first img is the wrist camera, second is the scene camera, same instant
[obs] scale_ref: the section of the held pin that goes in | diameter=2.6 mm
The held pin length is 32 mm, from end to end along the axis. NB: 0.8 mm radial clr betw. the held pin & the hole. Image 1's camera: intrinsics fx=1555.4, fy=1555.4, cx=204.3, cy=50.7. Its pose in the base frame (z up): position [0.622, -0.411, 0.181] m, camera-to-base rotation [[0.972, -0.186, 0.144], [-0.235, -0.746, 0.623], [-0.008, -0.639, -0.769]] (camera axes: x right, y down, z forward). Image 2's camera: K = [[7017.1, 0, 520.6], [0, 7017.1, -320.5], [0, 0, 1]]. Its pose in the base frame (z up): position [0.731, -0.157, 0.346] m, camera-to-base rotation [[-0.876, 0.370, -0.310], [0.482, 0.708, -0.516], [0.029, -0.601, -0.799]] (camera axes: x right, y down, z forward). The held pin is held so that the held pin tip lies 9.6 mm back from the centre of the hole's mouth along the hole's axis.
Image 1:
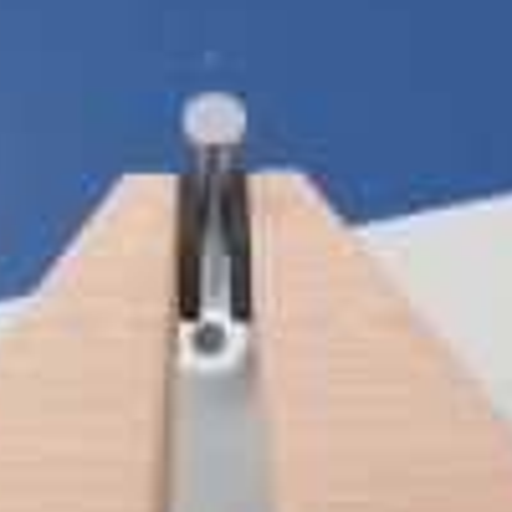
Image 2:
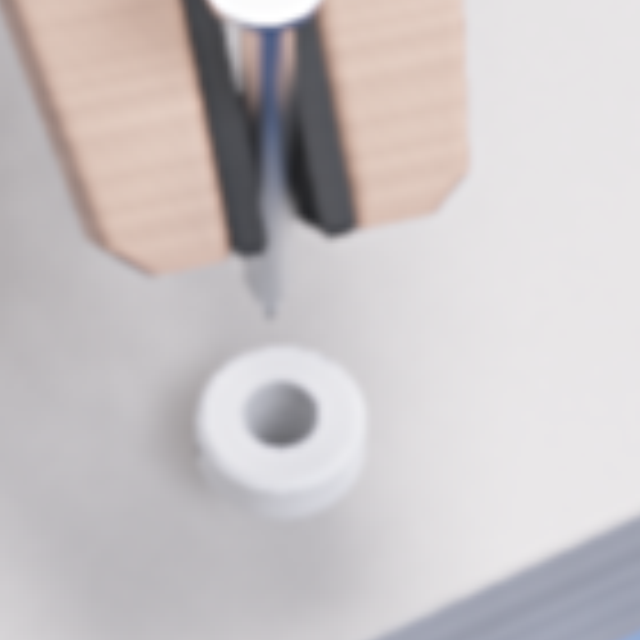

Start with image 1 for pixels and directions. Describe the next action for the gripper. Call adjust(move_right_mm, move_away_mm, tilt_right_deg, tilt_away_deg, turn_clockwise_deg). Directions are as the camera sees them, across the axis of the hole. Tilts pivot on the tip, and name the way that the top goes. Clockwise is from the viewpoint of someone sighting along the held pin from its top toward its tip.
adjust(-0.5, 0.2, 0, 0, 0)
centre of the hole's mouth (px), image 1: (209, 338)
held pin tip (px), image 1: (213, 296)
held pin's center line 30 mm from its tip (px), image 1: (214, 128)
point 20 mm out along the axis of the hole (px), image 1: (207, 241)
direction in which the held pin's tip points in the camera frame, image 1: [0.00, 0.64, 0.77]
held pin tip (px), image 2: (270, 316)
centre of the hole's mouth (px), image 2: (280, 414)
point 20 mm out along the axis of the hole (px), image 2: (281, 209)
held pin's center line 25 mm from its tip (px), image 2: (266, 47)
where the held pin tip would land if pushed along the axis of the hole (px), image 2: (269, 412)
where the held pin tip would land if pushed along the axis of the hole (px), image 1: (213, 340)
